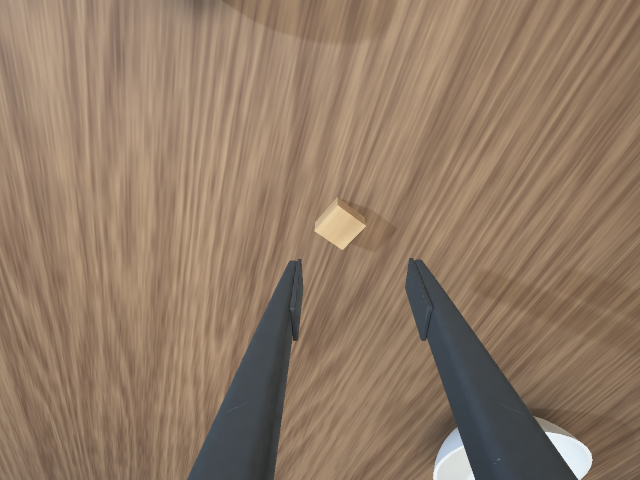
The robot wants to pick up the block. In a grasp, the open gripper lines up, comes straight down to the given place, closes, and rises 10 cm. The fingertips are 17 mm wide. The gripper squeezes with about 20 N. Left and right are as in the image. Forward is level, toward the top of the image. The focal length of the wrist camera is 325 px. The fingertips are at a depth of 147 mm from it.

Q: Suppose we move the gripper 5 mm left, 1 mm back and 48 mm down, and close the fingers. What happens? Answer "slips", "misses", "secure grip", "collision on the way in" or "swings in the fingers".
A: secure grip

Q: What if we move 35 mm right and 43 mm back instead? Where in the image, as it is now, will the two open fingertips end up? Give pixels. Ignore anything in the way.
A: (371, 340) and (462, 340)

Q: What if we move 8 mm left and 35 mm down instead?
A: (293, 235) and (379, 234)

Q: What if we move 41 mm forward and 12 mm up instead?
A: (297, 203) and (429, 201)

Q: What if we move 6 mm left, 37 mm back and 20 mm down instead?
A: (296, 305) and (379, 305)
